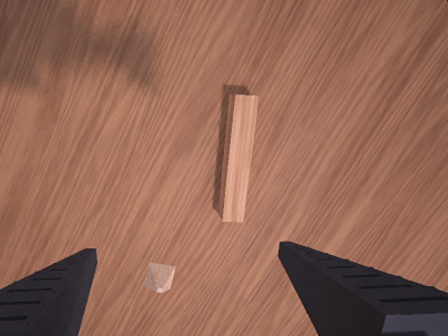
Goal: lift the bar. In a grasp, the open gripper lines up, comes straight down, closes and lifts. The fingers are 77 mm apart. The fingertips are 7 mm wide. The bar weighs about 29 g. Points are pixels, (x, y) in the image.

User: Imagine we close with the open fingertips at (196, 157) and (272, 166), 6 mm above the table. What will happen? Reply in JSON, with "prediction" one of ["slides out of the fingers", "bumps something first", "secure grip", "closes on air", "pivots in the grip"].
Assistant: {"prediction": "secure grip"}
